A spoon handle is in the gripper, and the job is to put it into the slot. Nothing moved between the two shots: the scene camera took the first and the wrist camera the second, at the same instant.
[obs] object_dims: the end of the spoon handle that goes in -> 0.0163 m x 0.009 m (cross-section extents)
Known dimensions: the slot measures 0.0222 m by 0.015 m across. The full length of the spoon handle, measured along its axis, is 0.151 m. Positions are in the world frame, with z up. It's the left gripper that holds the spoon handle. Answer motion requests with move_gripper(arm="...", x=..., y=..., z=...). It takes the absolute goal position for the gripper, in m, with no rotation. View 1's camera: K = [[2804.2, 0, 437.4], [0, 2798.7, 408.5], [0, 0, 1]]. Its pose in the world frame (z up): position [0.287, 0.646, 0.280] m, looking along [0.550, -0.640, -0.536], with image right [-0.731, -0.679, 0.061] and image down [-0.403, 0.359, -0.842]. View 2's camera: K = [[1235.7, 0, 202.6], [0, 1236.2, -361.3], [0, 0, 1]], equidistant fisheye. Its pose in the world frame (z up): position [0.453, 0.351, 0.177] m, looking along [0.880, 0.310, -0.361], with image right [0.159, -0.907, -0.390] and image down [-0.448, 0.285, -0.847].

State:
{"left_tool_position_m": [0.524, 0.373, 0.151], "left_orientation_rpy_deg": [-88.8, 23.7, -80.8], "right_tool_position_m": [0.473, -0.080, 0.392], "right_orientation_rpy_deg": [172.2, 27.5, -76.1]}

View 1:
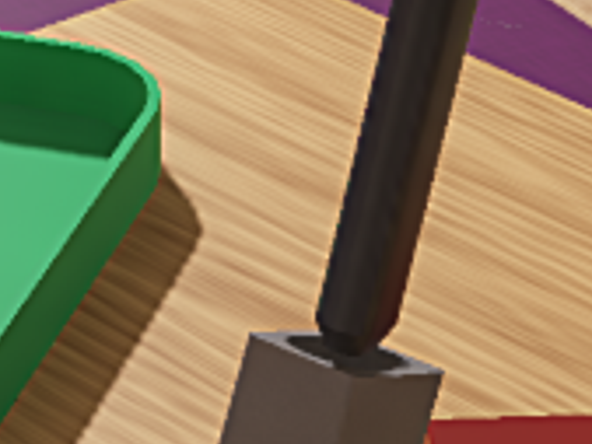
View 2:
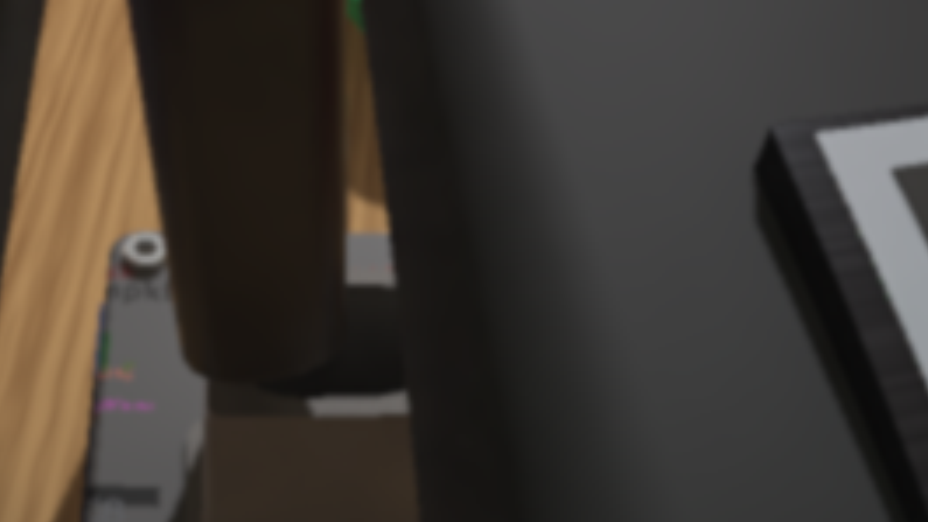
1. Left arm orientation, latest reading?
[-88.8, 23.7, -80.8]
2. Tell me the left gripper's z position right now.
0.151 m
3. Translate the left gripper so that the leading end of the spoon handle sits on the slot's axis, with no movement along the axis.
move_gripper(arm="left", x=0.529, y=0.367, z=0.148)
